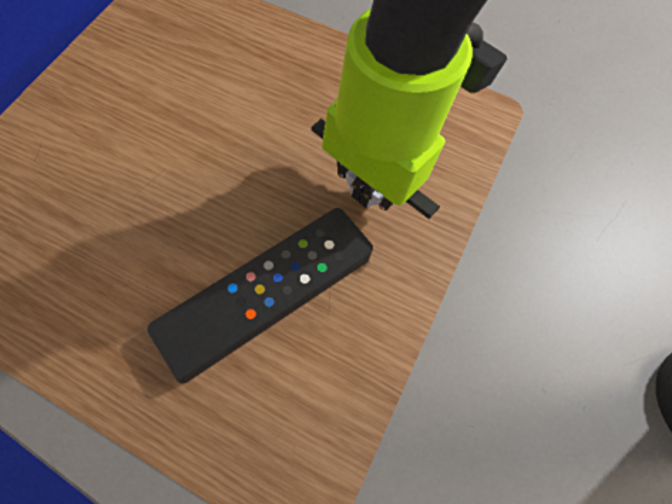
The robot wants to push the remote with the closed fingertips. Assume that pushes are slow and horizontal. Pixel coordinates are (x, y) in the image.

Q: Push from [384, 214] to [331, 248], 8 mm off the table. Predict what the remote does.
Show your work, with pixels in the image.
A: In the image, it goes mostly left.
The center of mass is at [264, 291].
The push's line passes through the center of mass.
Pushing left, through the center of mass, slides it with almost no turn.
Answer: It slides along with almost no turn.
